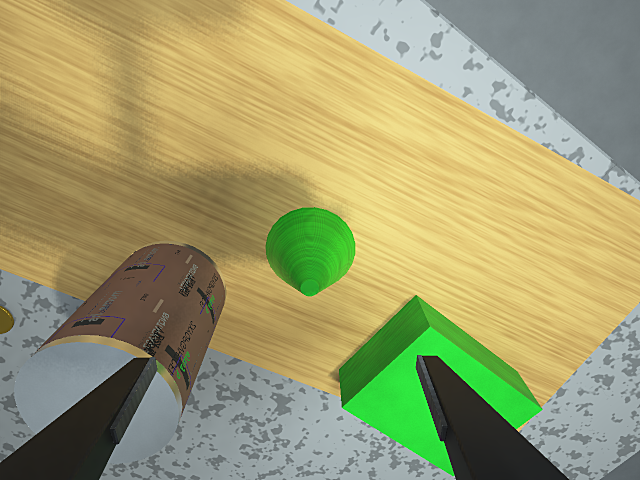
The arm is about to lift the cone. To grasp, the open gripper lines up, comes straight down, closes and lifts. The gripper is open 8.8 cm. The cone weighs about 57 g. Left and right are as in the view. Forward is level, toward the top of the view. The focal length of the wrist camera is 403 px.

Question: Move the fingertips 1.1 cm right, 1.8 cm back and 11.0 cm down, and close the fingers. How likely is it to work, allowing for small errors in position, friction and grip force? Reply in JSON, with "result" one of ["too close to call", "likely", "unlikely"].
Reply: {"result": "too close to call"}

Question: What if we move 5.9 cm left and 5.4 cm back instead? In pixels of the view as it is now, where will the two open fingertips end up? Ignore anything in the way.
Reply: (27, 475) and (253, 473)

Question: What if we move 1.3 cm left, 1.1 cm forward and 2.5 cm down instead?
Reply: (141, 295) and (369, 294)

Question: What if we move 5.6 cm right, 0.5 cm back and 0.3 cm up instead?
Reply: (323, 378) and (581, 376)

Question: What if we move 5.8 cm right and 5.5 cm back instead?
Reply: (326, 472) and (549, 470)
